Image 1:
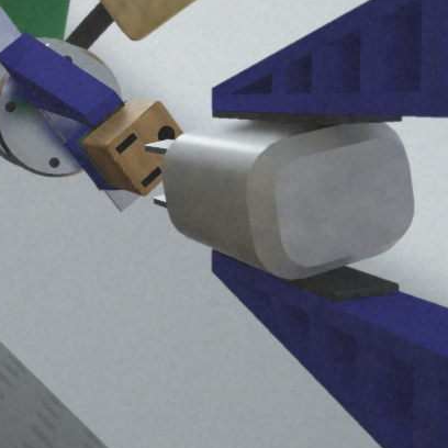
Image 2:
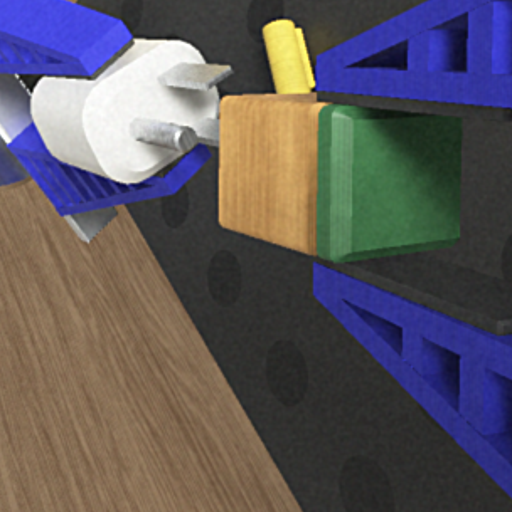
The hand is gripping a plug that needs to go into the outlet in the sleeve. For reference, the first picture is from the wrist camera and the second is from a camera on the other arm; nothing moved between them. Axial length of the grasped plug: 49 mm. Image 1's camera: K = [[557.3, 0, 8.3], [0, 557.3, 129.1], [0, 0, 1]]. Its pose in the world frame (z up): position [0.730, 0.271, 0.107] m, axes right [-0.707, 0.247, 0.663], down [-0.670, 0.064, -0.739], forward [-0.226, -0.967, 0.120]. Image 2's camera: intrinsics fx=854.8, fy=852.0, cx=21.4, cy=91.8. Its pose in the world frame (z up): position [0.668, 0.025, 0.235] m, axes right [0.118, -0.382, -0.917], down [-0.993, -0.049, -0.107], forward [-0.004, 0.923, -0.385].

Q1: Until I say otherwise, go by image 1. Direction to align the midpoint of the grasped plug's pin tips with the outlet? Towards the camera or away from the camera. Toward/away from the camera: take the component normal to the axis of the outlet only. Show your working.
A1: Image 1: tip at (179, 166), outlet at (152, 148)
Image 2: tip at (212, 123), outlet at (277, 157)
Let g be the gap along the axis, d the offset away from image 1's camera, and s the offset downward in image 1
s ≈ 3.3 mm
In image 1 it looks 7.0 mm out along the axis: 0.5 g + 0.87 d - 0.02 s = 7.0
In image 2 it looks -4.1 mm across the axis (down is positive): 0.88 d + 0.48 s = -4.1
Solving: g = 25.4 mm, d = -6.5 mm
Final answer: Away

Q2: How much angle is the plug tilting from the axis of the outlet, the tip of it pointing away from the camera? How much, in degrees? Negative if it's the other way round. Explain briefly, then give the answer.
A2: Tip at (179, 166)
30 mm back along its center line: (264, 184)
If it were straight, that would be at (268, 185)
The difference has a component of 4.5 px towards the camera
At about 4.5 px/mm, that's 4.5 / 4.5 = 1.0 mm
Its back end leans asin(1.0 / 30) = 2° that way, so its tip points away from the camera
Final answer: 2

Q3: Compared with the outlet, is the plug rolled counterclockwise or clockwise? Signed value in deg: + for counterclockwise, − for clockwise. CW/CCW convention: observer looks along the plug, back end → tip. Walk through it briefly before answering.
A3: Across its tip, its midline runs from (174, 137) to (184, 195)
Matched to the outlet, that would run from (162, 144) to (196, 188)
So it's rolled about 28° clockwise
Final answer: -28
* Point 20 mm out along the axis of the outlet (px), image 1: (192, 155)
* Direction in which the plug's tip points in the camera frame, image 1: [-0.23, -0.04, 0.97]
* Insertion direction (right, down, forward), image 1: [-0.26, -0.05, 0.96]
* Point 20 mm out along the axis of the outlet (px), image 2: (198, 143)
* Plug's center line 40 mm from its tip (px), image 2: (107, 103)
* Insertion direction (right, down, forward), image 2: [0.40, 0.05, -0.92]
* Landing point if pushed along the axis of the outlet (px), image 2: (312, 136)
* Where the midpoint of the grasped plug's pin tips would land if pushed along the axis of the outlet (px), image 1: (129, 156)
